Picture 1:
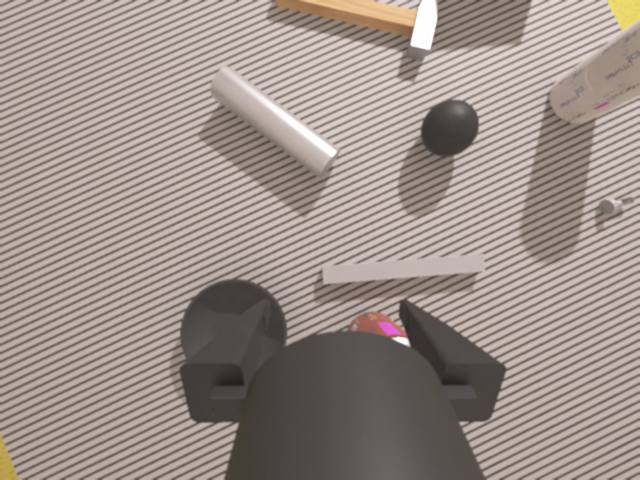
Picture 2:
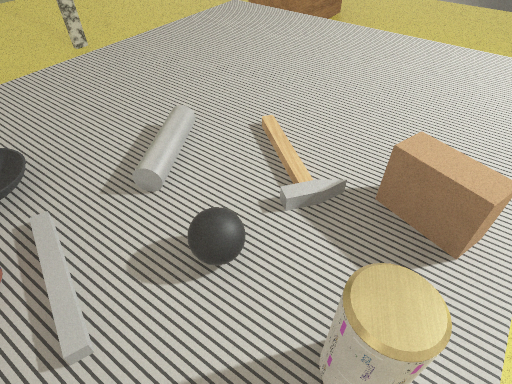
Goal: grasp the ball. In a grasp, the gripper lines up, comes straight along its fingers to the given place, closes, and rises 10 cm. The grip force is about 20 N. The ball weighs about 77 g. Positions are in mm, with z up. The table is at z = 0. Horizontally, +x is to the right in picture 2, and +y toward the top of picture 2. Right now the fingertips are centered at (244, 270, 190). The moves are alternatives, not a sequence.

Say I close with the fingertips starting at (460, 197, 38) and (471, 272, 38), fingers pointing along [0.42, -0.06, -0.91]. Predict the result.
It's held firmly, and lifts cleanly.

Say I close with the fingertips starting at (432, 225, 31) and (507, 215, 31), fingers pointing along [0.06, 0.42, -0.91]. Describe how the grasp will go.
It's held firmly, and lifts cleanly.
